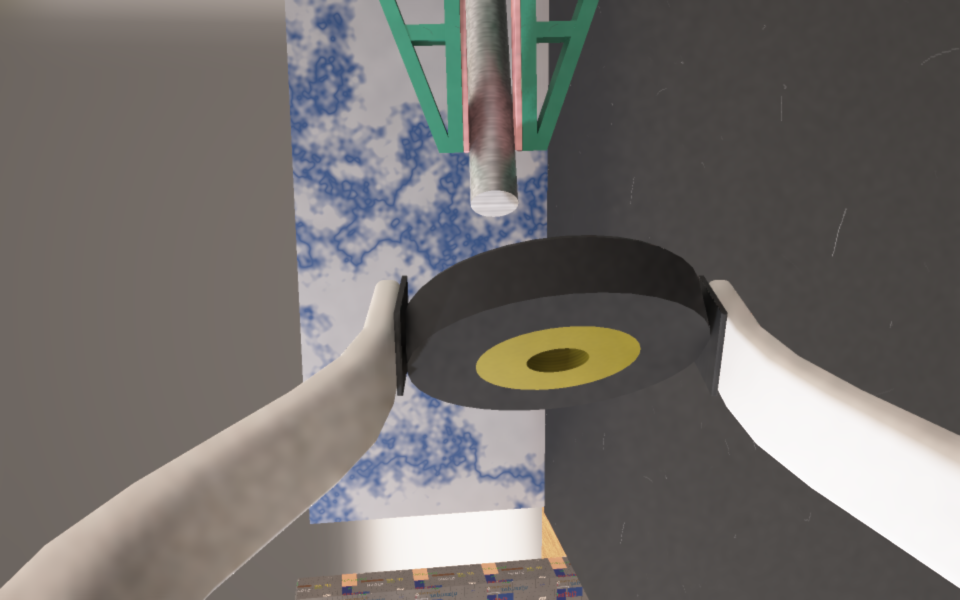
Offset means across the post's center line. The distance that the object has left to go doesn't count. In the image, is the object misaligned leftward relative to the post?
No

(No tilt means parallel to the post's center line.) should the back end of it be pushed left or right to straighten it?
left

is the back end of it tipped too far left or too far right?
right

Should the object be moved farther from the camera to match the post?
Yes
